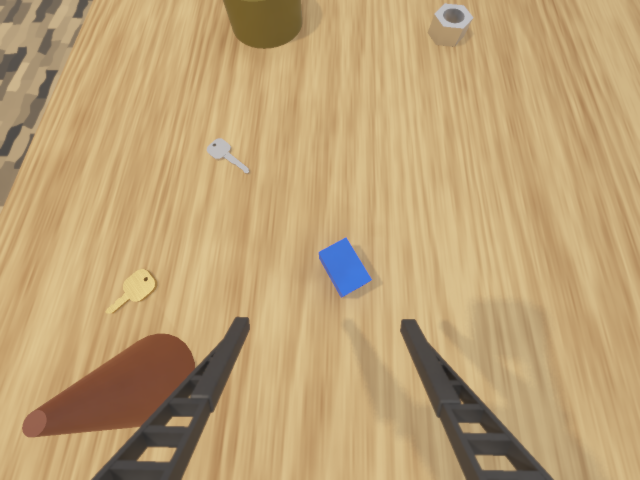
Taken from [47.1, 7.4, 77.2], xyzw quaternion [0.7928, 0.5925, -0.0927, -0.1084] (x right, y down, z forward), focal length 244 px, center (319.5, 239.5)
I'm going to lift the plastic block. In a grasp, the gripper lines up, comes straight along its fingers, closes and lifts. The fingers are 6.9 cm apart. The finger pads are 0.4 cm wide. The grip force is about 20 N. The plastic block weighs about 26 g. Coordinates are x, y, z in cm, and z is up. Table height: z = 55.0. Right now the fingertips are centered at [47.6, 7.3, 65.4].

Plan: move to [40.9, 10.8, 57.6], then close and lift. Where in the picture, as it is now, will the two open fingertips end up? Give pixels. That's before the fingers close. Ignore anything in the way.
[300, 227] and [382, 227]

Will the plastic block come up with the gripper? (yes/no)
no
